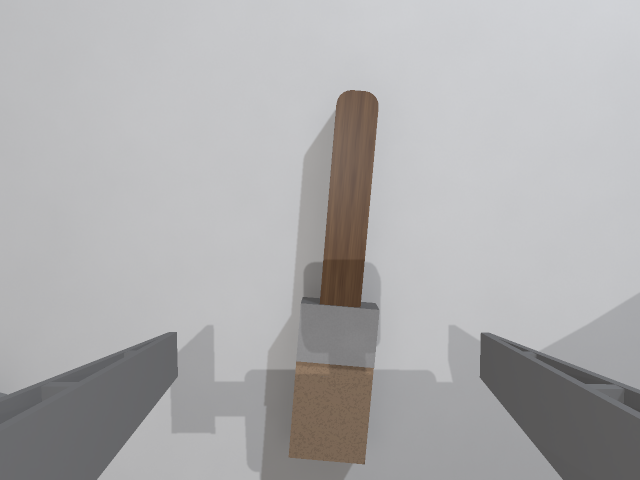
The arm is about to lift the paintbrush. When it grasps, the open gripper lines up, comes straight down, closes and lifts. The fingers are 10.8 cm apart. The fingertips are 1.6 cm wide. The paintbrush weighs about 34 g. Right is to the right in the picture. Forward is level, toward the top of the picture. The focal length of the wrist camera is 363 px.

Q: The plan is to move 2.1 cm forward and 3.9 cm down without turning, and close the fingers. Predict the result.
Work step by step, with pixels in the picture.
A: Open fingertips: [210, 277] and [445, 277]
Their height above the table: 0.4 cm
Way in: clear.
The fingers overlap it by 0.8 cm from their tips.
Width at the pads: 1.7 cm
Once gripped, the pads press on it head-on.
Weight: about 34 g
Center of mass: [339, 302], 1.1 cm horizontally from the middle of where it's gripped
The pads can hold that.
Answer: It's held firmly, and lifts cleanly.
